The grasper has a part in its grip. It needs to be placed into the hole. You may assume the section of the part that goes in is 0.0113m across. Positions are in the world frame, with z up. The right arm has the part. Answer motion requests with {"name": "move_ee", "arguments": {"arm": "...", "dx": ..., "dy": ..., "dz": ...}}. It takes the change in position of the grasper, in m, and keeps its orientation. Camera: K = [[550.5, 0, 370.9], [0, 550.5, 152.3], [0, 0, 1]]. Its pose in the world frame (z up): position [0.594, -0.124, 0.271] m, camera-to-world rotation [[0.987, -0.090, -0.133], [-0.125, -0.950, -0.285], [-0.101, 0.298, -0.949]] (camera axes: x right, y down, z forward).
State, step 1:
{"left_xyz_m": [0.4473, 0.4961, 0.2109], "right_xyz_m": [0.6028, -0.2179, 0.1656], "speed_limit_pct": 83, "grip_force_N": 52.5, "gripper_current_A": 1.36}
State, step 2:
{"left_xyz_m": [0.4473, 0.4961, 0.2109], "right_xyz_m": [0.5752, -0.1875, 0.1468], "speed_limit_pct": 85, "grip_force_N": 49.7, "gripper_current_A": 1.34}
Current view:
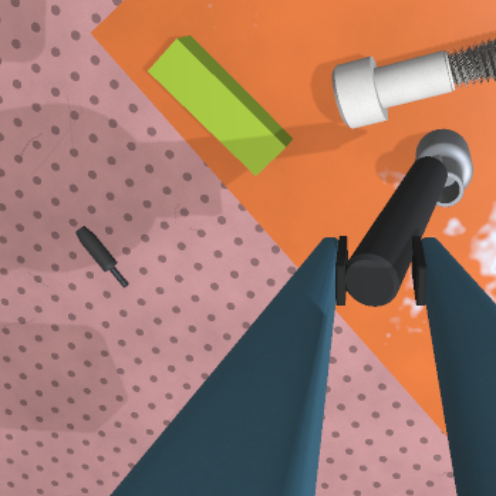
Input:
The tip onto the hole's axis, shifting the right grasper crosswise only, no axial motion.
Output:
{"name": "move_ee", "arguments": {"arm": "right", "dx": 0.0014, "dy": -0.0200, "dz": 0.0000}}
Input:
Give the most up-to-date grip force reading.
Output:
49.7 N
